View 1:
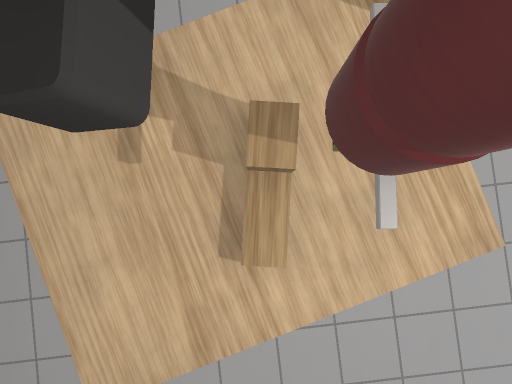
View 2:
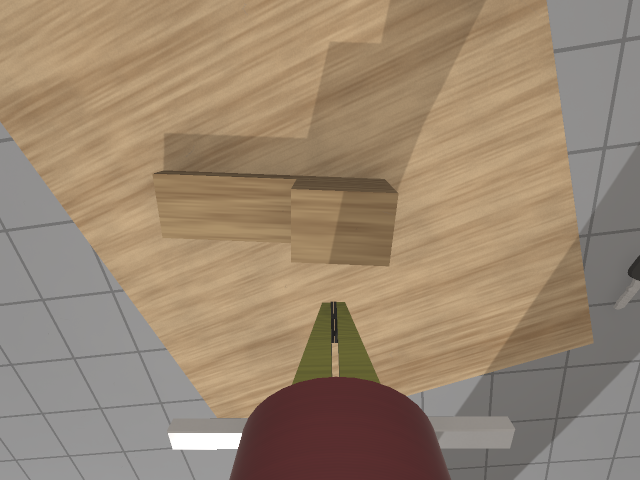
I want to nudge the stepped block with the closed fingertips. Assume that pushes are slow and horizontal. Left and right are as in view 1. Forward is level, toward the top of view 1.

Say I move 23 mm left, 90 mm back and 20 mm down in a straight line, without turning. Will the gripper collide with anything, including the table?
No
